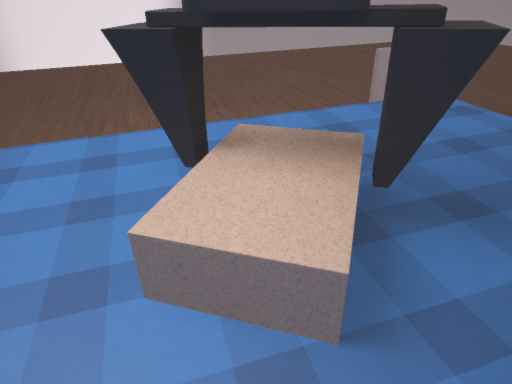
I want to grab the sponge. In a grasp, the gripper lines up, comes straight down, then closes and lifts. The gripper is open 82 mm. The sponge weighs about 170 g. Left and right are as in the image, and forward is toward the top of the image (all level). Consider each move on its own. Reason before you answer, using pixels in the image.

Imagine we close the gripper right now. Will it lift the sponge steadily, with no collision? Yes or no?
Open fingertips: (203, 162) and (372, 179)
Their height above the table: 20 mm
Way in: clear.
The fingers overlap it by 10 mm from their tips.
Width at the pads: 68 mm
Once gripped, the pads press on it head-on.
Weight: about 170 g
Center of mass: (273, 201), 20 mm horizontally from the middle of where it's gripped
The pads can hold that.
Answer: Yes

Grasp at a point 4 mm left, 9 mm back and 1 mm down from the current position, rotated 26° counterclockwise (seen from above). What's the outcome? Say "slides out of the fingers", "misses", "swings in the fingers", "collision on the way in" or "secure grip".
Open fingertips: (184, 192) and (358, 173)
Their height above the table: 18 mm
Way in: a finger hits the sponge at (363, 146).
Answer: collision on the way in

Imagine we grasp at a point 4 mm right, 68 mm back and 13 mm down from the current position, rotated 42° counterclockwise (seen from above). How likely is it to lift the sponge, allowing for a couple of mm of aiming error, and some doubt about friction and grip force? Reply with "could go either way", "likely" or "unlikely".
Open fingertips: (188, 352) and (402, 261)
Their height above the table: 7 mm
Way in: clear.
The fingers overlap it by 23 mm from their tips.
They meet a corner or a slope.
That's too steep for friction to hold.
Answer: unlikely

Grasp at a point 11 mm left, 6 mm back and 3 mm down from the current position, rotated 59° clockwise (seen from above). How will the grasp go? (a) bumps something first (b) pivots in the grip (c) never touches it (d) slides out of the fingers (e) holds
Open fingertips: (239, 150) and (289, 234)
Their height above the table: 17 mm
Way in: a finger hits the sponge at (233, 129).
Answer: a

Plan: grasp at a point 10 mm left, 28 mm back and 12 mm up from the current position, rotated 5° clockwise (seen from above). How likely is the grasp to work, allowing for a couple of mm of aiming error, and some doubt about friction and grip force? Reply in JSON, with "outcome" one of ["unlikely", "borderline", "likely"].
Open fingertips: (172, 162) and (372, 190)
Their height above the table: 32 mm
Way in: clear.
Between the pads: nothing. They close 3 mm short of it.
Answer: {"outcome": "unlikely"}
